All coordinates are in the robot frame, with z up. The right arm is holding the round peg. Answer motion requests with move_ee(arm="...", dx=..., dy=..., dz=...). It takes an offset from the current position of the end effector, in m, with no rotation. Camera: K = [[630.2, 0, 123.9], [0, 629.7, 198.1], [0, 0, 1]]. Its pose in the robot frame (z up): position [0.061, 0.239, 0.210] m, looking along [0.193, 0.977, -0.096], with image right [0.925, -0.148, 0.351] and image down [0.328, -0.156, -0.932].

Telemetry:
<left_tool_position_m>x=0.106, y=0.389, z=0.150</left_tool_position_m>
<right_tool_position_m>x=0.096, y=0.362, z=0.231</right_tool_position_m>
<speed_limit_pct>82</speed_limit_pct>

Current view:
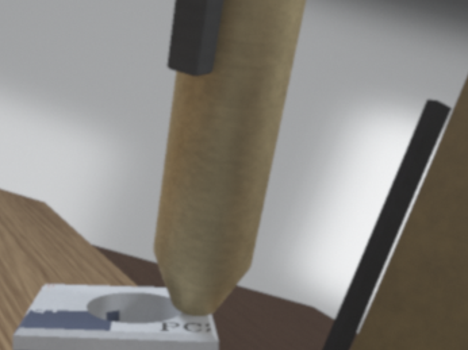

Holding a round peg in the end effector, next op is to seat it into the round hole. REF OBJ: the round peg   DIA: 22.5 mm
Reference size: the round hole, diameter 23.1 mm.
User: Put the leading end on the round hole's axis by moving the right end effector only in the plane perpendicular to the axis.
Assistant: move_ee(arm="right", dx=-0.013, dy=0.003, dz=-0.005)
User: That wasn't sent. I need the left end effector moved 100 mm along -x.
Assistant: move_ee(arm="left", dx=-0.100, dy=0.000, dz=0.000)
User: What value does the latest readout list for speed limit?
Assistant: 82%
